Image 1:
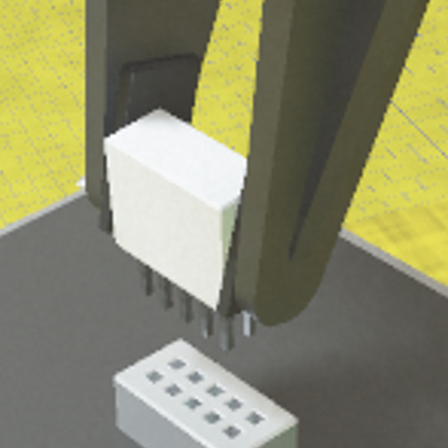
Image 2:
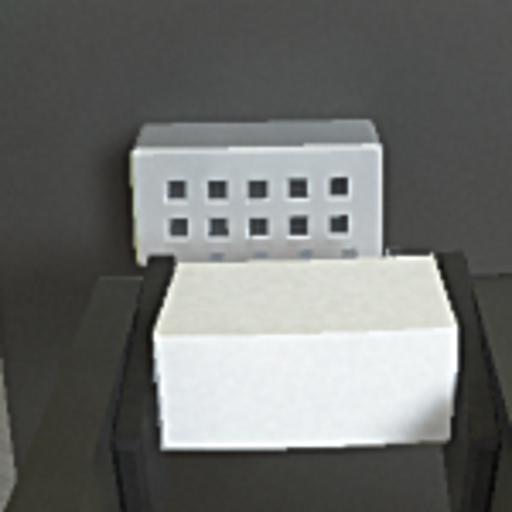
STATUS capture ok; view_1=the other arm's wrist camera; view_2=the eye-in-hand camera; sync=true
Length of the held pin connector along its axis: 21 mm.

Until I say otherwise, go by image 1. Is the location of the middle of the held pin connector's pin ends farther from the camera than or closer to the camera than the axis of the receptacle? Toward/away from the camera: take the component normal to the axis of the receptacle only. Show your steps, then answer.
Image 1: leading end at [197, 312], receptacle at [204, 395]
Image 2: leading end at [306, 276], receptacle at [257, 209]
Let g be the gap along the axis, d the offset away from image 1's camera, and s the offset to the right in image 1
s ≈ -0.5 mm
In image 1 it looks 9.7 mm out along the axis: 0.78 g + 0.63 d = 9.7
In image 2 it looks 4.0 mm across the axis (right is positive): 0.78 d - 0.62 s = 4.0
Solving: g = 8.6 mm, d = 4.7 mm
So: farther
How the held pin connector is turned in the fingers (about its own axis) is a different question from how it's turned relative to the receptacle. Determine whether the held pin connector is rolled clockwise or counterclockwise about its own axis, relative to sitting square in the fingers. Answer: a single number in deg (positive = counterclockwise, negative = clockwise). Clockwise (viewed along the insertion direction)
2
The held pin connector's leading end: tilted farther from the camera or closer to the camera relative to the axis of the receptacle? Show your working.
If it were straight, the held pin connector would be seen about 54° from end-on
It's seen about 50° from end-on
Its tail end leans 54 - 50 = 4° closer to the camera, so its leading end points farther from the camera
So: farther
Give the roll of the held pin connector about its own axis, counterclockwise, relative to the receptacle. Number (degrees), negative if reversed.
1
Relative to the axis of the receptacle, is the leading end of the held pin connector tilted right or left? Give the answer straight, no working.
right
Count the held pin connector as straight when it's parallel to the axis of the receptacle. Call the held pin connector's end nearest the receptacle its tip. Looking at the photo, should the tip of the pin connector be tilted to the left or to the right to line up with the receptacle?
To the left.
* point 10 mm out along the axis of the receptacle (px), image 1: [202, 327]
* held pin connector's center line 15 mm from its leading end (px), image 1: [191, 205]
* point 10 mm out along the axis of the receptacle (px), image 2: [257, 254]
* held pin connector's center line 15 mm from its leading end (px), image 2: [306, 353]
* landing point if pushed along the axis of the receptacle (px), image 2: [302, 236]
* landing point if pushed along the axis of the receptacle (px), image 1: [199, 371]
